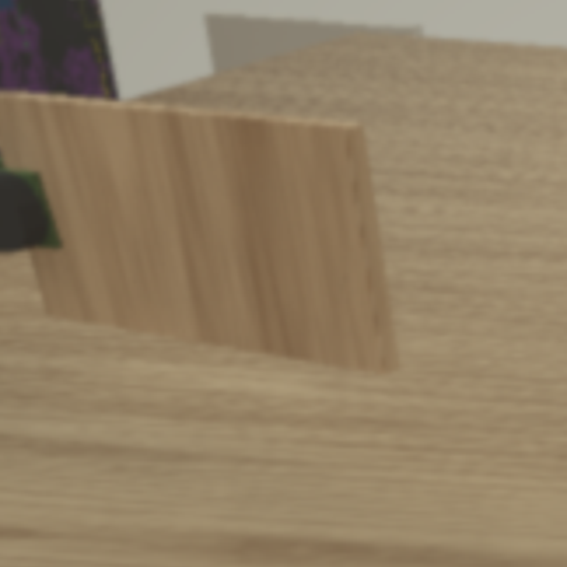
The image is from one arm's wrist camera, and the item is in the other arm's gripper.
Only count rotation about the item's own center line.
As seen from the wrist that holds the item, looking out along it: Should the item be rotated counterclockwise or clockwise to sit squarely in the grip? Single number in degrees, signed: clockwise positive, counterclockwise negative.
3
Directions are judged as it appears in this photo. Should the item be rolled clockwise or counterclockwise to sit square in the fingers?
Counterclockwise
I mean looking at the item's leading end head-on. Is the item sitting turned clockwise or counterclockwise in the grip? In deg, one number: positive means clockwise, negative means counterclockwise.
3
